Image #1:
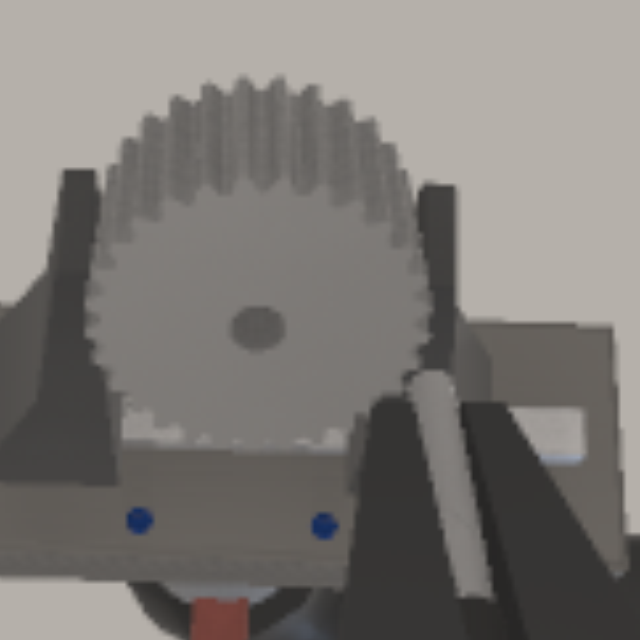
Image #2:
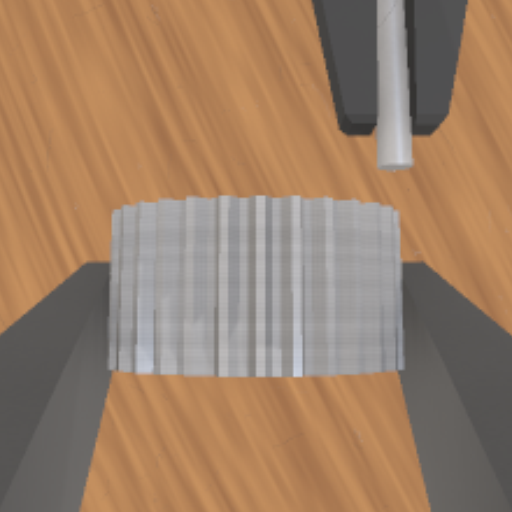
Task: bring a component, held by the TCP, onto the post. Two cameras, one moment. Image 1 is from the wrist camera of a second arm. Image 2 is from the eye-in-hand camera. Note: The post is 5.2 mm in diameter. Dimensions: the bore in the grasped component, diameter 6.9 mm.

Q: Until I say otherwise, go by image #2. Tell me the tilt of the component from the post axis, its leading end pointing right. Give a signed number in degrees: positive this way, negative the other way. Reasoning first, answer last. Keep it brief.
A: Leading end at (255, 218)
20 mm back along its center line: (255, 353)
If it were straight, that would be at (255, 353)
The difference has a component of 0.7 px right
At about 7.07 px/mm, that's 0.7 / 7.07 = 0.1 mm
Its tail end leans asin(0.1 / 20) = 0° that way
Final answer: 0
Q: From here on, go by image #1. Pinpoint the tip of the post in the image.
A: (430, 386)
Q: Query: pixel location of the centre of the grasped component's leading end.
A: (258, 328)
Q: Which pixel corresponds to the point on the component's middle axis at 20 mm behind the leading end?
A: (256, 234)
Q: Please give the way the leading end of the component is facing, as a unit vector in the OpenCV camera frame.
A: [-0.01, 0.71, -0.70]
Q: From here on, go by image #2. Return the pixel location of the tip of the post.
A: (395, 167)
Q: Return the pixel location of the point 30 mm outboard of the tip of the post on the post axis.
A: (401, 369)
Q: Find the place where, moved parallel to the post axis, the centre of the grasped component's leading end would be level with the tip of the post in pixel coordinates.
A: (255, 171)
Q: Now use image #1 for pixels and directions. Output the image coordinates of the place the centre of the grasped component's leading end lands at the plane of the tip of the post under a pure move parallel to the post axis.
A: (258, 367)
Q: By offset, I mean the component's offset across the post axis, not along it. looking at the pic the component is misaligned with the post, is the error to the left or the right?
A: to the left
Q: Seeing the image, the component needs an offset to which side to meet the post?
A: The right
